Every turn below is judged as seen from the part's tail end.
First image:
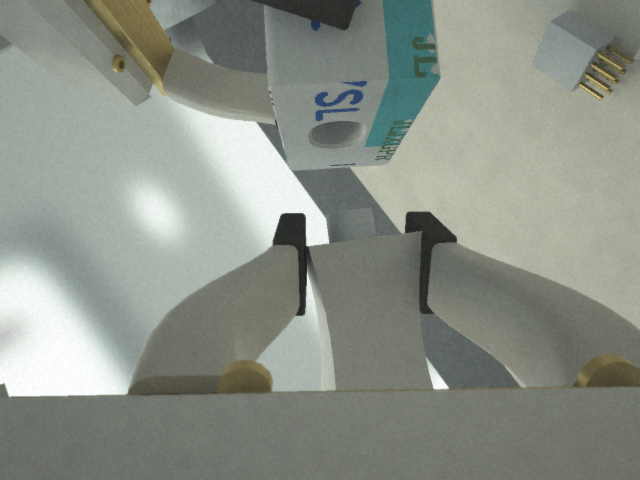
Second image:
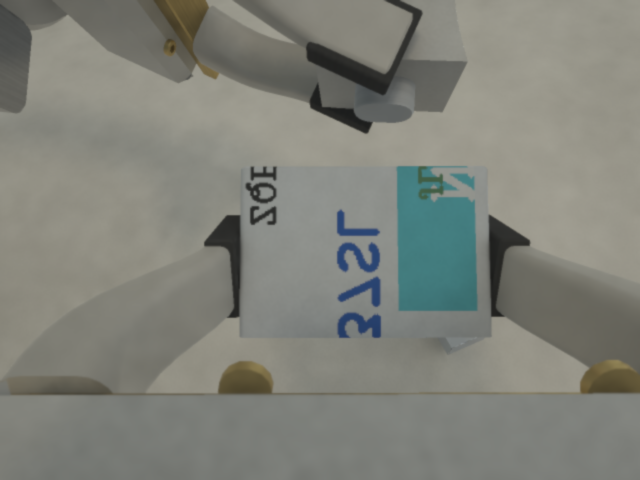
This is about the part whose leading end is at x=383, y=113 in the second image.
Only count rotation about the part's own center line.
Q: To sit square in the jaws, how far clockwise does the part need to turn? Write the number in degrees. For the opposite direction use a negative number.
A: -6
